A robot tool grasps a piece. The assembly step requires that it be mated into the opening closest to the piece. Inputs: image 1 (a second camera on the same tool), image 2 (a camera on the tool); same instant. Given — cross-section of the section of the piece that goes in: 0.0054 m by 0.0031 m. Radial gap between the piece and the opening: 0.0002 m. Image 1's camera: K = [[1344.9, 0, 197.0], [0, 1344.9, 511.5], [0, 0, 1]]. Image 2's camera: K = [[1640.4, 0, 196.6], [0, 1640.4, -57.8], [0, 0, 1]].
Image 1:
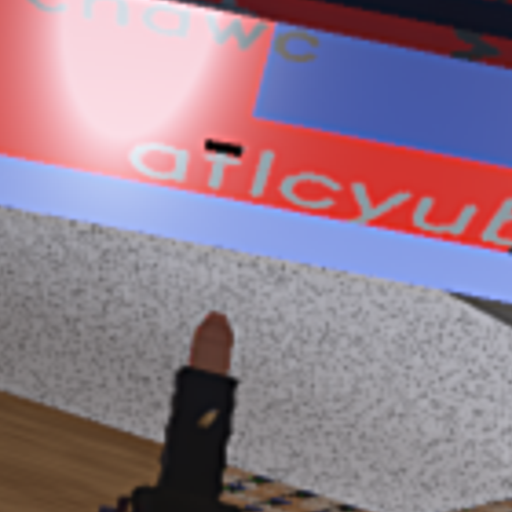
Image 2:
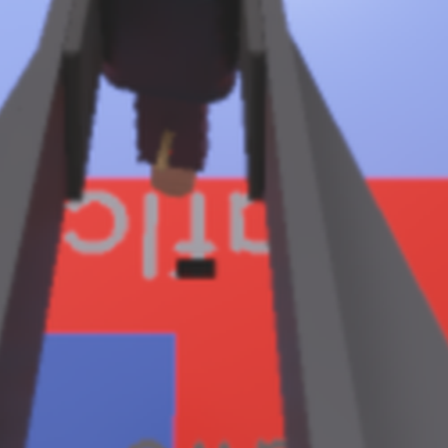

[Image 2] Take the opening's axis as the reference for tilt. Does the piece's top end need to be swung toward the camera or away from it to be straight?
The top end needs to be swung away from the camera.
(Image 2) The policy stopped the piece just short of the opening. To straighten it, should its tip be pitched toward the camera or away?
Its tip should be pitched toward the camera.
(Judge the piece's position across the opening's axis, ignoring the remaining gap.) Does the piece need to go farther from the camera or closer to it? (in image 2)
Farther from the camera, by 5.1 mm.
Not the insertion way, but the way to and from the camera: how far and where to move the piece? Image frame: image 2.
5.1 mm farther from the camera
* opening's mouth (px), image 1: [223, 148]
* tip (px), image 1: [217, 313]
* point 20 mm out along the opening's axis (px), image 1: [202, 271]
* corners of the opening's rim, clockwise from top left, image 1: [206, 138], [244, 146], [241, 157], [203, 150]
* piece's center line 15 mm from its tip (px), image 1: [201, 413]
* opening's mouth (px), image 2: [196, 269]
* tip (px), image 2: [173, 192]
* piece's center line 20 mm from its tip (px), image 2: [172, 104]
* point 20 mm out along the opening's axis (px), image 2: [196, 192]
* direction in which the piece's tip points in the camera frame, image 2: [0.00, 0.63, 0.78]
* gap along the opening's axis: 28.2 mm
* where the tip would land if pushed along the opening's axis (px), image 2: [175, 301]
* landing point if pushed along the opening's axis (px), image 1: [247, 134]
